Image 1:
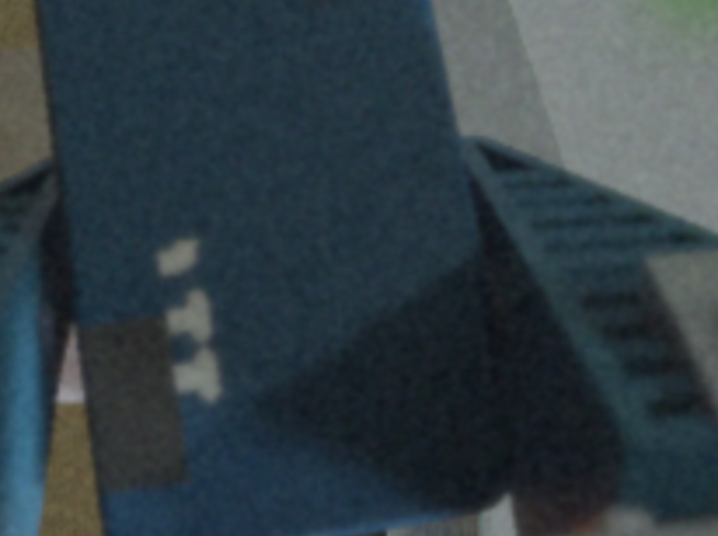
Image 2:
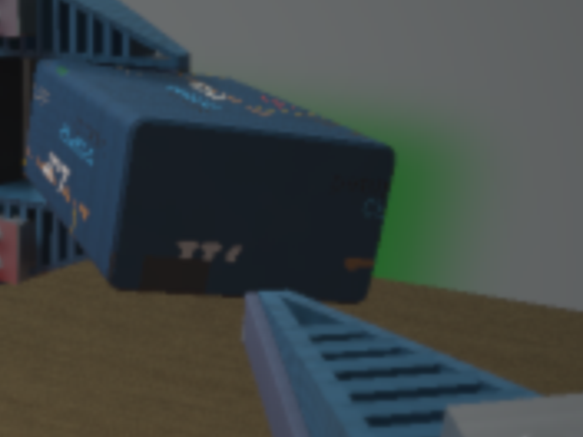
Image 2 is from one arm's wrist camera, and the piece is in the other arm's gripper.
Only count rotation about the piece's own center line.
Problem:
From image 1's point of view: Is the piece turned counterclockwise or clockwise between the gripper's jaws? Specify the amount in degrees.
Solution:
7 degrees counterclockwise
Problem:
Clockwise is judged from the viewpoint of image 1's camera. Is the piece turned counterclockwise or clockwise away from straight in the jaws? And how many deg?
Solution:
7 degrees counterclockwise
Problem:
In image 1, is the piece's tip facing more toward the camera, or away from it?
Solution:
away
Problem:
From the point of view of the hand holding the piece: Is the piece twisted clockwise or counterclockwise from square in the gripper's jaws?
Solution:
counterclockwise
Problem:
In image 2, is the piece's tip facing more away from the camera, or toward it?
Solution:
toward
